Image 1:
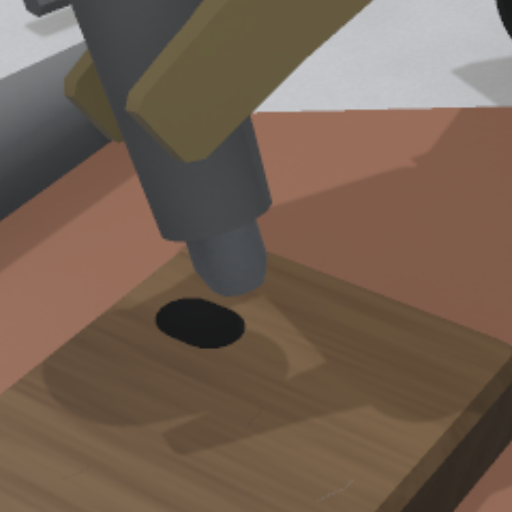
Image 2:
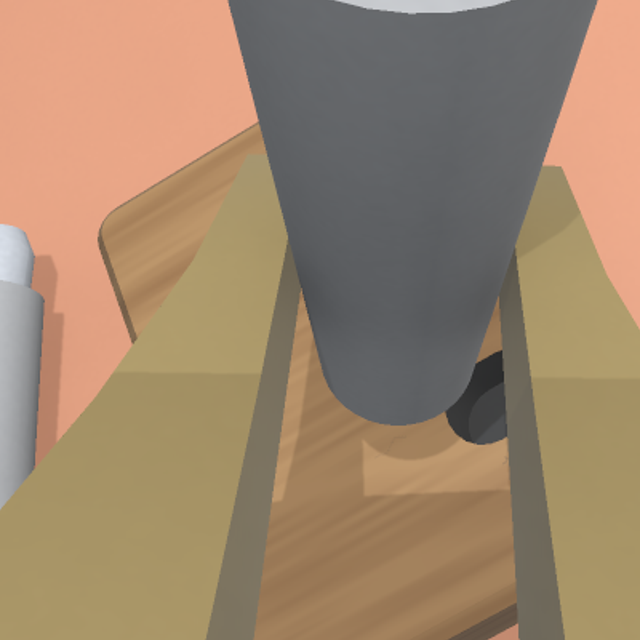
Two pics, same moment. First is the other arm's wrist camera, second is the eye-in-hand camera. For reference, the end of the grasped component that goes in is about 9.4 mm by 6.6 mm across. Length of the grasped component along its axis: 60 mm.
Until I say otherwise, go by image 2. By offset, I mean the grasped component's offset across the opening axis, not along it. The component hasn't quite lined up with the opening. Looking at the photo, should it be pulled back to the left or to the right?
It should be pulled back to the right.
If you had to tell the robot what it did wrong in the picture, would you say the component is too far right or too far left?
I'd say it's too far left.
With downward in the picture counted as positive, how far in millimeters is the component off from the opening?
+1 mm
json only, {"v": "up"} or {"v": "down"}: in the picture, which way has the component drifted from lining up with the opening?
{"v": "down"}
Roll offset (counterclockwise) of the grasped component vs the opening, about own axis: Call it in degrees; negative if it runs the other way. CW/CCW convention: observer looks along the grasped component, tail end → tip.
-26
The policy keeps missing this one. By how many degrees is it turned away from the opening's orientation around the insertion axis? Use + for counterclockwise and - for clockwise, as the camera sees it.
-26°
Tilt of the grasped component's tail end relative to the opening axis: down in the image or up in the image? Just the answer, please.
up
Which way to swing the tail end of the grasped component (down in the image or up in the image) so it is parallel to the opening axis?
down
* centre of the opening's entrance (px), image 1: [200, 322]
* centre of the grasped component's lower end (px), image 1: [237, 284]
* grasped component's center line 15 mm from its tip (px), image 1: [194, 148]
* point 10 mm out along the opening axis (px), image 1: [196, 244]
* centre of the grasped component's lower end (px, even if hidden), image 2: [396, 389]
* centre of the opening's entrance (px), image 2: [498, 395]
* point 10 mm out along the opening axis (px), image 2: [465, 364]
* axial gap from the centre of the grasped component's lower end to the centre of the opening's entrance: 0.9 cm
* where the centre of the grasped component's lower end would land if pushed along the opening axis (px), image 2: [428, 414]
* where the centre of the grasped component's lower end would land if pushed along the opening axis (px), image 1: [239, 351]
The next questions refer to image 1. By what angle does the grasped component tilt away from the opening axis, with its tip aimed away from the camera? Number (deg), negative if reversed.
-16
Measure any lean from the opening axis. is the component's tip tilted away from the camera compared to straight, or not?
no
